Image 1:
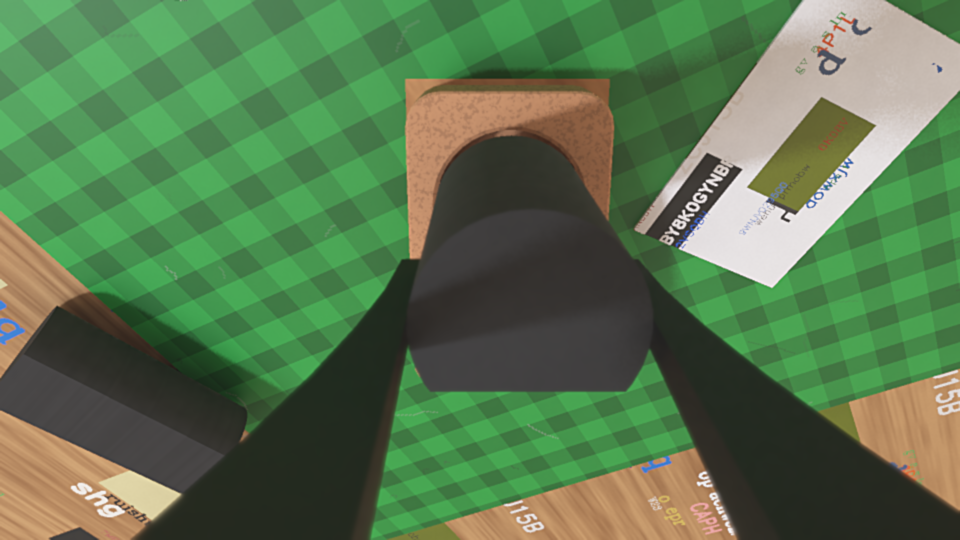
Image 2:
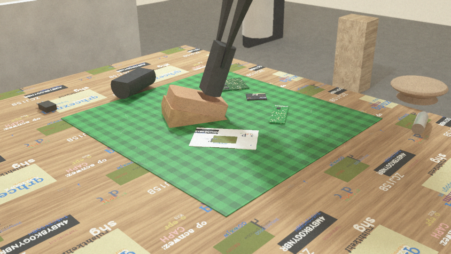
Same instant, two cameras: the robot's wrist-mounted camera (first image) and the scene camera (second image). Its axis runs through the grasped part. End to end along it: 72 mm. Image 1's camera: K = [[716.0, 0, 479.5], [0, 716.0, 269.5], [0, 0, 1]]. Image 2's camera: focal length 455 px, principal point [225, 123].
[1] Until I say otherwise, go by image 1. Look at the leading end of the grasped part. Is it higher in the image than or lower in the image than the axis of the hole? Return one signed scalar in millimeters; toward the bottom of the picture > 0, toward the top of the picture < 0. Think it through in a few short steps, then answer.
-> Tip at [510, 211], hole at [509, 204]
Gap along the axis ≈ 7.5 mm
Pushed straight in, it lands at [509, 204]
Its miss has a component of 0.2 px toward the top of the picture
Scale that way ≈ 3.8 px/mm
Offset = 0.2 / 3.8 = 0.1 mm
Answer: -0.1
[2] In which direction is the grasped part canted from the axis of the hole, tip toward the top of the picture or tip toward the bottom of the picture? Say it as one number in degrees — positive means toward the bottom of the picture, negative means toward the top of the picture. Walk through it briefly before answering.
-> Tip at [510, 211]
50 mm back along its center line: [521, 279]
If it were straight, that would be at [521, 281]
The difference has a component of 1.6 px toward the top of the picture
At about 5.19 px/mm, that's 1.6 / 5.19 = 0.3 mm
Its back end leans asin(0.3 / 50) = 0° that way
Answer: 0
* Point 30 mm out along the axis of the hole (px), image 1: [515, 237]
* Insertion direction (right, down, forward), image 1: [0.00, -0.33, 0.94]
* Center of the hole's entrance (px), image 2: [207, 96]
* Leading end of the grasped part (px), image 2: [208, 92]
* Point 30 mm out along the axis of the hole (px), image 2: [213, 77]
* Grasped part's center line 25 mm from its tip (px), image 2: [213, 75]
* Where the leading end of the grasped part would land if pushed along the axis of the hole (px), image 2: [207, 96]
